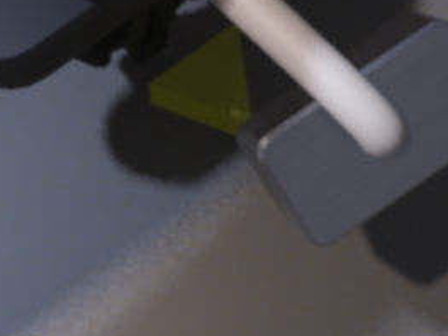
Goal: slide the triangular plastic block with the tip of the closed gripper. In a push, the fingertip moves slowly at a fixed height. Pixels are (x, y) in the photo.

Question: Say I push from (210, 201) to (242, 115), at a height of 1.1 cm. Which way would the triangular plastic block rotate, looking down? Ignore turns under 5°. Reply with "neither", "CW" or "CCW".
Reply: CCW

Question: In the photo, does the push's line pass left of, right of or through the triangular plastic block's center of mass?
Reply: Right of it

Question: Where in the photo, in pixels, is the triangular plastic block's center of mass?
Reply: (211, 85)

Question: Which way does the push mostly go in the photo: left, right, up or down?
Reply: up
